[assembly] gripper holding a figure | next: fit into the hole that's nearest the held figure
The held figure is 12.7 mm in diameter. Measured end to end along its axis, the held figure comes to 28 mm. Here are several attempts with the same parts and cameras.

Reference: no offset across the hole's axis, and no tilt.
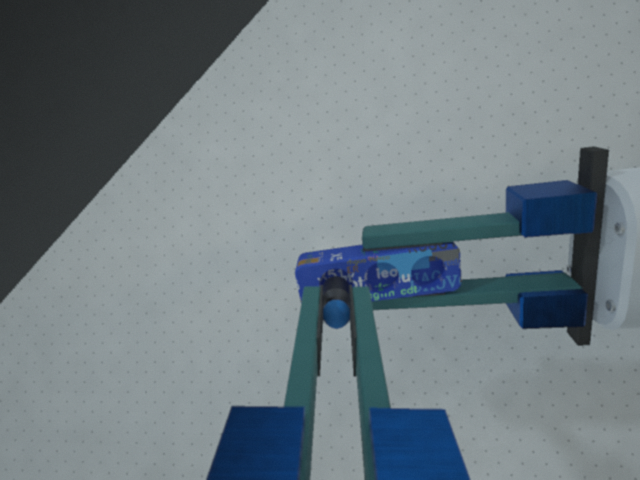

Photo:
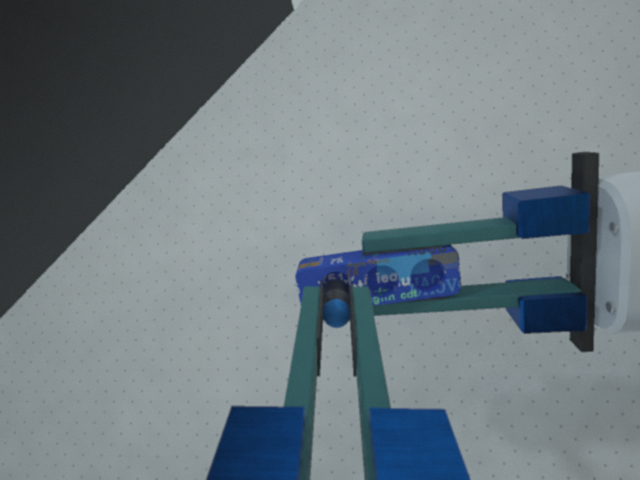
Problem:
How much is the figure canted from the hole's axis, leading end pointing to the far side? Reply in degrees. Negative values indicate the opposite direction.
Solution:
0

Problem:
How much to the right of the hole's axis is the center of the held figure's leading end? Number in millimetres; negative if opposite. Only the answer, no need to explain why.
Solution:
0.0

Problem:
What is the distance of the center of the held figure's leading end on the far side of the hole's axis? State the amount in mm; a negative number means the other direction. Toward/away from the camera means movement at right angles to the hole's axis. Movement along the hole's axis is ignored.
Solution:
0.0
